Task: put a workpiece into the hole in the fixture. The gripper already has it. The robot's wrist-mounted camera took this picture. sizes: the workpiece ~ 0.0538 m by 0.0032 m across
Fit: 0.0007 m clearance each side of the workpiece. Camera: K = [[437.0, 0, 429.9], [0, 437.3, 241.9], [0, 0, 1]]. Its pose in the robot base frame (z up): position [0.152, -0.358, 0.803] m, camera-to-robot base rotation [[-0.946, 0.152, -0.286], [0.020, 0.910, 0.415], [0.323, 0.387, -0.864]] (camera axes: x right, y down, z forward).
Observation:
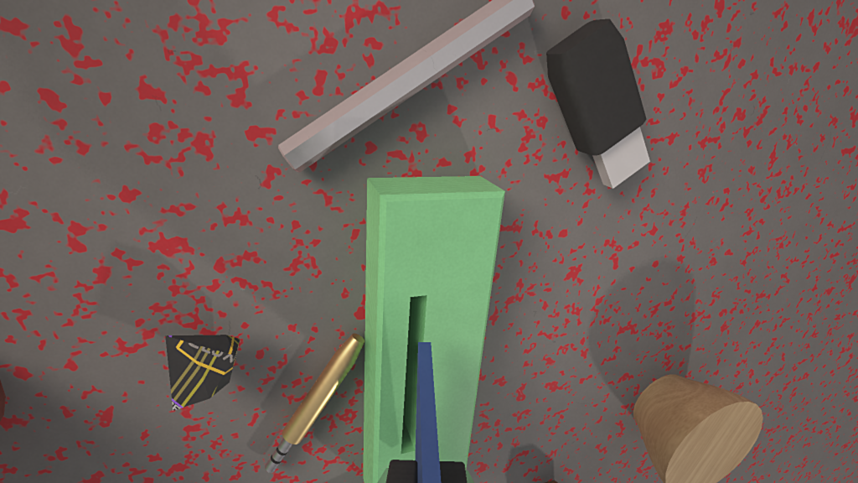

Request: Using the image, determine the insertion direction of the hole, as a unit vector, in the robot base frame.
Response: [0.00, 0.00, -1.00]

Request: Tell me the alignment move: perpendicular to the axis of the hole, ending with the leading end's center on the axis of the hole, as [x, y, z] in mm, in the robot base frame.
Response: [0.0, -6.5, 0.0]

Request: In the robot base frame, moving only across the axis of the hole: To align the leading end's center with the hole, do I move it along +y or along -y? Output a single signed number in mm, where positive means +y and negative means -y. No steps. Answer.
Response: -6.5

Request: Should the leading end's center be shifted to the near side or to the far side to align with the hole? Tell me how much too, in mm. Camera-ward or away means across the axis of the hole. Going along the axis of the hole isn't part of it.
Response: Near side, 6.2 mm

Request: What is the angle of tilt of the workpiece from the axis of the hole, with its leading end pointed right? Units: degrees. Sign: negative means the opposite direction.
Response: 17

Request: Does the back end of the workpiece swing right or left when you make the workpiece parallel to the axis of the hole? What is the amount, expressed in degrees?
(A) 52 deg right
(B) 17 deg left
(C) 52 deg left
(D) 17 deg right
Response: D

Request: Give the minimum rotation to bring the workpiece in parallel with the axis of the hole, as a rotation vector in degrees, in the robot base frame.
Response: [4, -16, 0]

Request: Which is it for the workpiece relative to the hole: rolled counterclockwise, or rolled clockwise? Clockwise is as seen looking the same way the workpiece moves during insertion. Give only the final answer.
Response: Counterclockwise

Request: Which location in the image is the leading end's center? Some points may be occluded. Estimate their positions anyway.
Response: (421, 417)

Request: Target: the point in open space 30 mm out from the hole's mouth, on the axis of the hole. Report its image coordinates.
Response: (451, 469)

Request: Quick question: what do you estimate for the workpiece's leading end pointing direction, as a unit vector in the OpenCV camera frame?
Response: [-0.05, -0.47, 0.88]

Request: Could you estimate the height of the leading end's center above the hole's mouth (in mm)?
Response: 7.7 mm

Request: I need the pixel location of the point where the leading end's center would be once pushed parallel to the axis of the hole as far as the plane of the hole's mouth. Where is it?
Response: (413, 398)
